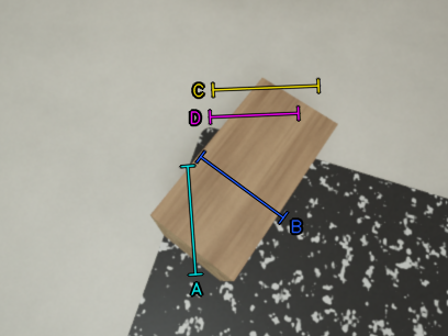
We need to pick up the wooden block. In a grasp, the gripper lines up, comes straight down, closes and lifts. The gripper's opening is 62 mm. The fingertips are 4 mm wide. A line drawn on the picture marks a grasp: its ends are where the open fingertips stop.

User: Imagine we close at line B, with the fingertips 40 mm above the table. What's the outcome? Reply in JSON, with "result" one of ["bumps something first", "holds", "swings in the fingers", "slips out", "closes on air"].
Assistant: {"result": "holds"}
